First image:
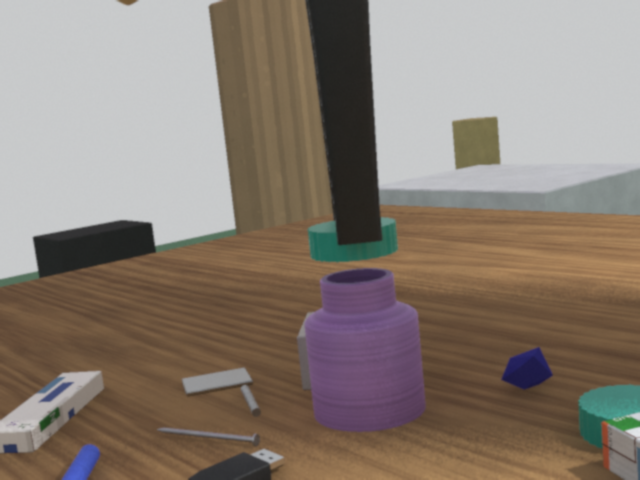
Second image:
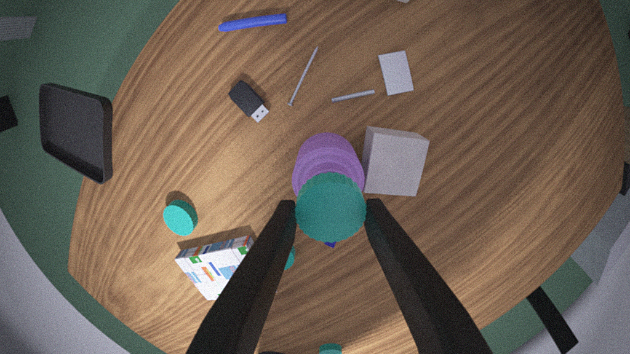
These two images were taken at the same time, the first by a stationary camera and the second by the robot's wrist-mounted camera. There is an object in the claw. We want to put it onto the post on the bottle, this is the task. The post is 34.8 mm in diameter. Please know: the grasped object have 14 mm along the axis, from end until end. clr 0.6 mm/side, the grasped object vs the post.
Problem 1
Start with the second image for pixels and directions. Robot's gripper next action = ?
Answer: It's lined up and straight, so guide it straight on.

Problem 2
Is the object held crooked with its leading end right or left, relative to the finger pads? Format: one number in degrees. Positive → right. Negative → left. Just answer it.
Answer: -0.5
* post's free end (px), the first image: (356, 275)
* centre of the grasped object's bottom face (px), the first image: (354, 252)
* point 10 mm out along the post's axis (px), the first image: (354, 255)
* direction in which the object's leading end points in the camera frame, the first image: [0.10, 0.98, 0.16]
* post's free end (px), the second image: (329, 194)
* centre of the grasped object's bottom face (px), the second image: (329, 202)
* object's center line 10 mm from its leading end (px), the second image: (330, 211)
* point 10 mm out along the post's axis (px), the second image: (329, 202)
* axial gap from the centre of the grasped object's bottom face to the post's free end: 11 mm
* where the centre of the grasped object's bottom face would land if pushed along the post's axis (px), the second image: (329, 194)
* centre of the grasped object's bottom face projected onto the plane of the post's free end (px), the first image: (356, 275)

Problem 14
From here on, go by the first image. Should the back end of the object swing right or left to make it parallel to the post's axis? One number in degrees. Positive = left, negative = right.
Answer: 0.0

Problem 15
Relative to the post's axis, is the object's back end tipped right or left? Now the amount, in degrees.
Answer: 0.0°
